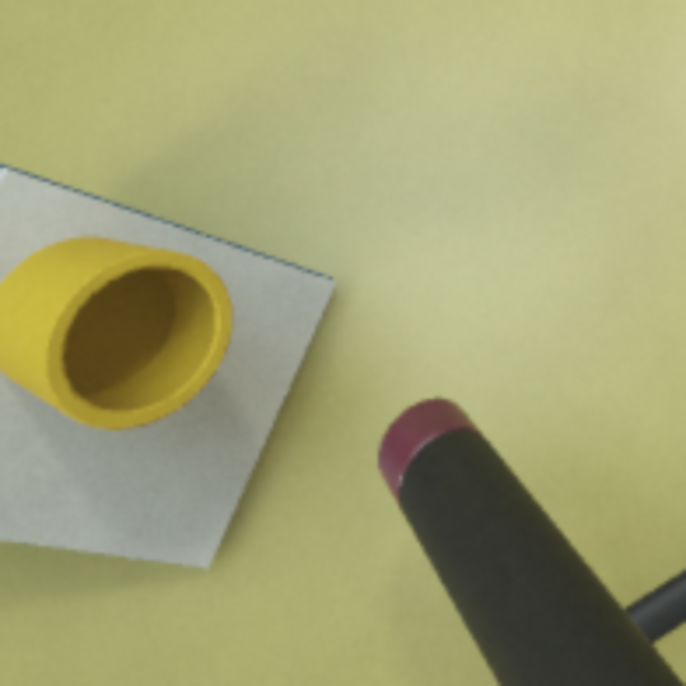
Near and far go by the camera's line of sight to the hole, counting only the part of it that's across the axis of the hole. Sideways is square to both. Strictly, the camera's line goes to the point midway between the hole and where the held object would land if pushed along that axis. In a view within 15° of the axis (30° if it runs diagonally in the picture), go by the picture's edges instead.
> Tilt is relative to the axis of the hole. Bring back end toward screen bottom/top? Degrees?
Toward screen top, 15°
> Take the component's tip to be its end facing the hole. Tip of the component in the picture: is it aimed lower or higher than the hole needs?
higher
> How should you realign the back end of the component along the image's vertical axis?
Tilt it up
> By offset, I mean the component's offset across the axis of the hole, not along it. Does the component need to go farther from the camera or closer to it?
Closer to the camera, by 39.1 mm.
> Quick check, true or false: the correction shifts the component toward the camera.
True
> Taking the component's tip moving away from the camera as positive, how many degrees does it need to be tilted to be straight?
-6°
